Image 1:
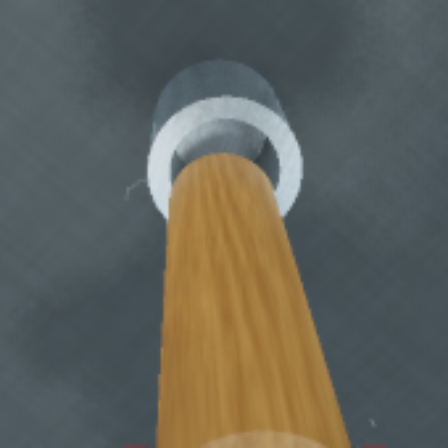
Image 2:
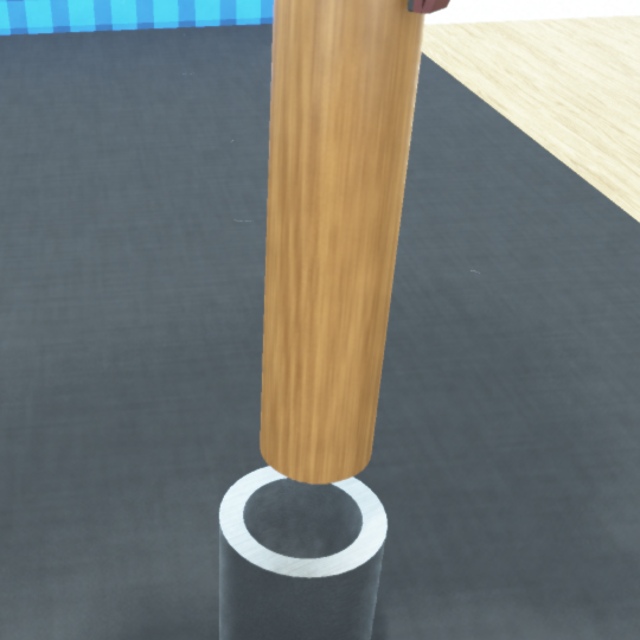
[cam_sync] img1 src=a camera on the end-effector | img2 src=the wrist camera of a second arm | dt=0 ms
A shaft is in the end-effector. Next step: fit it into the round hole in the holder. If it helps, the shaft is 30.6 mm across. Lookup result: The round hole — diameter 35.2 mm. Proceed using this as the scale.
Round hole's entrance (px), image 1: (224, 172)
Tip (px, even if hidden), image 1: (221, 201)
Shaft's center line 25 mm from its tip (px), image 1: (225, 235)
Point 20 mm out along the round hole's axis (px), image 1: (228, 194)
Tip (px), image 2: (314, 452)
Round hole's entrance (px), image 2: (302, 515)
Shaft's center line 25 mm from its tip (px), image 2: (320, 378)
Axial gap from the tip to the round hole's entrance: 24.3 mm
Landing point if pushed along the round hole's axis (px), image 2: (309, 517)
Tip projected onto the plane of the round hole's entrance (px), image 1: (218, 174)

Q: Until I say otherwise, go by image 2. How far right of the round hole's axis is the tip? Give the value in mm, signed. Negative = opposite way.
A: 2.2

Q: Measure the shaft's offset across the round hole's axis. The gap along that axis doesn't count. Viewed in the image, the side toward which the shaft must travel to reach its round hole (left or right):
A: Left

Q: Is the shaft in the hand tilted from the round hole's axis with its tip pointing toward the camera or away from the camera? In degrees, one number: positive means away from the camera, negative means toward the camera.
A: 0
